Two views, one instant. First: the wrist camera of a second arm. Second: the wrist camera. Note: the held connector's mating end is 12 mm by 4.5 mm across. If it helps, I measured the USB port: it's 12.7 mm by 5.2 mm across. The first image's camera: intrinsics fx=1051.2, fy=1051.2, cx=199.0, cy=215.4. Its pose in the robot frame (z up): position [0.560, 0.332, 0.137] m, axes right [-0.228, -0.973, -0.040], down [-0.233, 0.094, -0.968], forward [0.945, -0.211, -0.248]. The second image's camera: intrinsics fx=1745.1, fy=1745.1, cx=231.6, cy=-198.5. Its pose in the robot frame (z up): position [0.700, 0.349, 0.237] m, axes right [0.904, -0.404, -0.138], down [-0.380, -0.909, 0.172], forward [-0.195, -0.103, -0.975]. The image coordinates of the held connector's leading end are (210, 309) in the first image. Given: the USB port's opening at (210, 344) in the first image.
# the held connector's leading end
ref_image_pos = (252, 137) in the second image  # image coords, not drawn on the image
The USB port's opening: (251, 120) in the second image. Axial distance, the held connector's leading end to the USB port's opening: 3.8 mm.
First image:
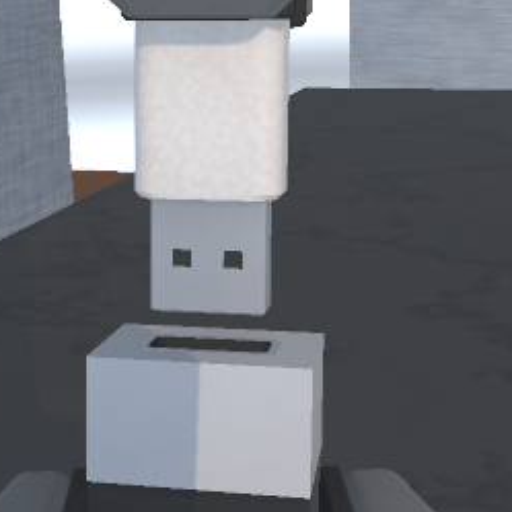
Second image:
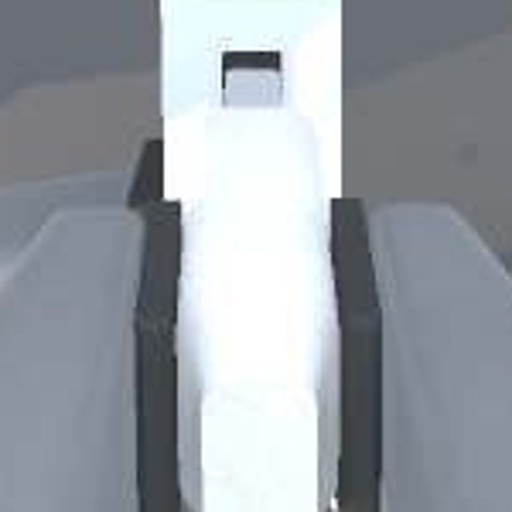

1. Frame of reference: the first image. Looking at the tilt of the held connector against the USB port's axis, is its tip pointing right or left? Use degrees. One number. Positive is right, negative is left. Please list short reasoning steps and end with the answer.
Tip at (210, 309)
20 mm back along its center line: (212, 117)
If it were straight, that would be at (212, 117)
The difference has a component of 0.0 px left
At about 9.74 px/mm, that's 0.0 / 9.74 = 0.0 mm
Its rear end leans asin(0.0 / 20) = 0° that way
=> 0
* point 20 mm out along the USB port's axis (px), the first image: (212, 154)
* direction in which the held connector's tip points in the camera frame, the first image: [-0.01, 0.99, 0.12]
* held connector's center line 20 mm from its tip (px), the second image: (254, 244)
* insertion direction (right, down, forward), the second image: [0.00, -0.19, 0.98]
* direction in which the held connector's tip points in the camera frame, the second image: [0.00, -0.19, 0.98]
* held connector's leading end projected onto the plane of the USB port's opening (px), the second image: (251, 120)
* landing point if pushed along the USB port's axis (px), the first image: (210, 344)
